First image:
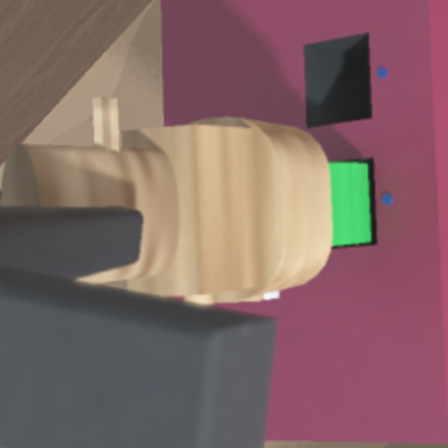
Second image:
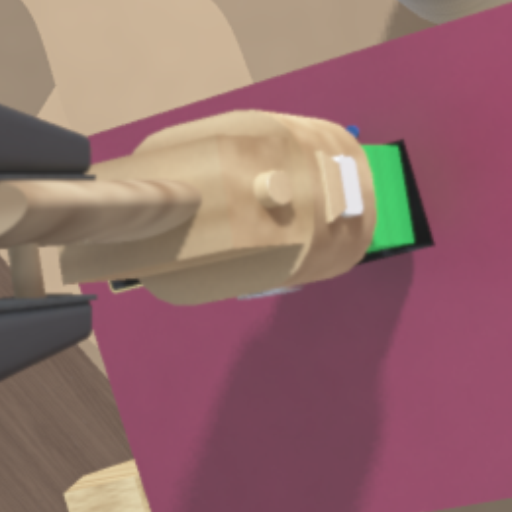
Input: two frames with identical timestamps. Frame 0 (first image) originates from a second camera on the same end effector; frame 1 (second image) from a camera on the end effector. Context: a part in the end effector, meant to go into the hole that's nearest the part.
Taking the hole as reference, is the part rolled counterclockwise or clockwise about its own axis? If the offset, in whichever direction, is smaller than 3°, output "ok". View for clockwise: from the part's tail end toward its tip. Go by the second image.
ok
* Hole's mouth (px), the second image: x=374, y=204
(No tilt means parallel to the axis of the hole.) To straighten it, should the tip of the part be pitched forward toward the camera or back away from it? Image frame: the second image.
The tip should be pitched forward toward the camera.
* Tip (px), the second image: x=366, y=203
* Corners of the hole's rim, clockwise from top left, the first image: x=307, y=165, x=374, y=156, x=377, y=244, x=310, y=250
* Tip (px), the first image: x=337, y=204
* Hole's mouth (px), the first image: x=341, y=204
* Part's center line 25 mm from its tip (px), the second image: x=232, y=207
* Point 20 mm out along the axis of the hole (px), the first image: x=248, y=202
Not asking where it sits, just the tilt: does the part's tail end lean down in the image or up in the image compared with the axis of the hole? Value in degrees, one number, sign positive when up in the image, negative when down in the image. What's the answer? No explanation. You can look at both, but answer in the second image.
8
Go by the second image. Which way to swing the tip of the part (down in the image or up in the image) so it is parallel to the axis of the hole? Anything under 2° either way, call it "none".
Up
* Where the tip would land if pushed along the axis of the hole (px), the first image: x=343, y=204
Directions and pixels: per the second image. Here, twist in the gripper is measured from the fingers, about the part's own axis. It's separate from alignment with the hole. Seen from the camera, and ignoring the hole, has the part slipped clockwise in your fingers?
No
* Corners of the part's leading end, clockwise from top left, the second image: x=320, y=166, x=398, y=148, x=413, y=240, x=335, y=256
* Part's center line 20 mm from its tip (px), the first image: x=257, y=207
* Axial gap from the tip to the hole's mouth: 1.6 mm
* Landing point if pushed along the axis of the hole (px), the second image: x=374, y=201
